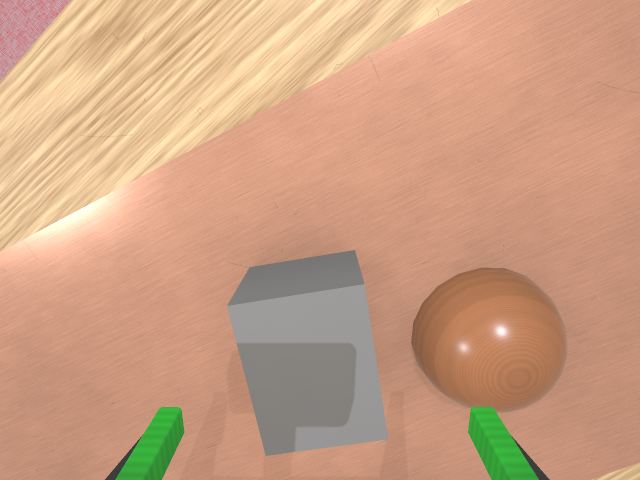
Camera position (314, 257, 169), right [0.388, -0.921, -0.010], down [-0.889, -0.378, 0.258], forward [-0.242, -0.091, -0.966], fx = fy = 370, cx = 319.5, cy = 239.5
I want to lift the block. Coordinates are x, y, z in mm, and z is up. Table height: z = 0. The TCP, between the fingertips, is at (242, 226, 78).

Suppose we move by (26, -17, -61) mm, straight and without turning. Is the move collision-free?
No

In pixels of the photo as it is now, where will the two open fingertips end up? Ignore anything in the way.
(288, 286) and (478, 285)

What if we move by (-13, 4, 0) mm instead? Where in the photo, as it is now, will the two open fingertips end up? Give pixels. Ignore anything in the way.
(157, 448) and (435, 448)

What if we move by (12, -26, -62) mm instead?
(295, 319) and (480, 319)

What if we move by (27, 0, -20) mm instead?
(230, 312) and (486, 311)

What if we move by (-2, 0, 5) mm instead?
(174, 439) and (471, 439)

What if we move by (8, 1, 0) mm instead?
(188, 397) and (478, 396)

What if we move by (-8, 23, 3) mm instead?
(94, 423) and (388, 423)

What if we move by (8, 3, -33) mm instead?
(214, 336) and (438, 335)
